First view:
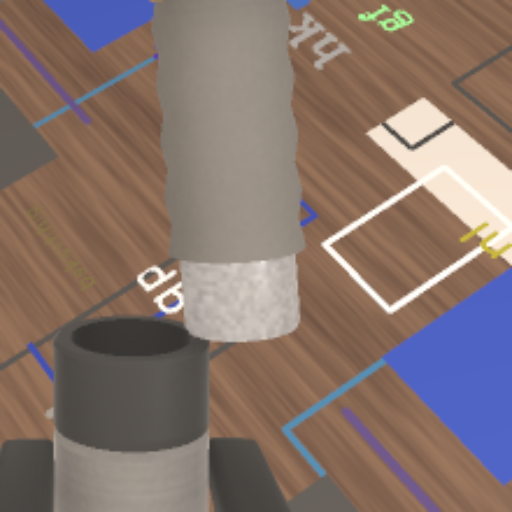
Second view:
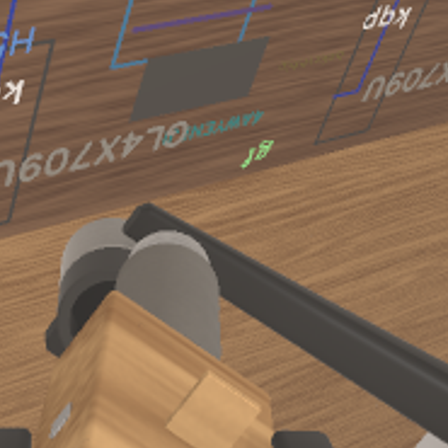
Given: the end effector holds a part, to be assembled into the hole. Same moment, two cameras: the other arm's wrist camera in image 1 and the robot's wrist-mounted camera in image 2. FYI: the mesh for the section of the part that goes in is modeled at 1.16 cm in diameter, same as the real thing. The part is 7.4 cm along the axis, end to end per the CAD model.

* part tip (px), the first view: [242, 326]
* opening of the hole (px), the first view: [130, 336]
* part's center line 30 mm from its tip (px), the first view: [220, 32]
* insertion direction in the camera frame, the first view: [0.01, 0.99, 0.12]
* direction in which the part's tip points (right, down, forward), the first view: [0.08, 0.99, 0.07]
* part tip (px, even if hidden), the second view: [168, 268]
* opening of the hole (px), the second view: [113, 322]
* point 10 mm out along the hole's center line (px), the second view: [114, 351]
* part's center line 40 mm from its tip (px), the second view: [159, 410]
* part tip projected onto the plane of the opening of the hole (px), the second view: [168, 265]
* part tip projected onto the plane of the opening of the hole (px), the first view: [242, 340]
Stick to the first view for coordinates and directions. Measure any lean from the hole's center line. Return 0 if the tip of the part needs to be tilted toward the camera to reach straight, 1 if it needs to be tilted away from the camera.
1
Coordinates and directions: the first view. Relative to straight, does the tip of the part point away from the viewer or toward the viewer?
toward
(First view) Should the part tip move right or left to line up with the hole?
left
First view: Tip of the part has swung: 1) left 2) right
2
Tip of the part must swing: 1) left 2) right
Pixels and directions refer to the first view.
1
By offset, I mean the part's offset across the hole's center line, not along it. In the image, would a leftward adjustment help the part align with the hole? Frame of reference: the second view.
Yes
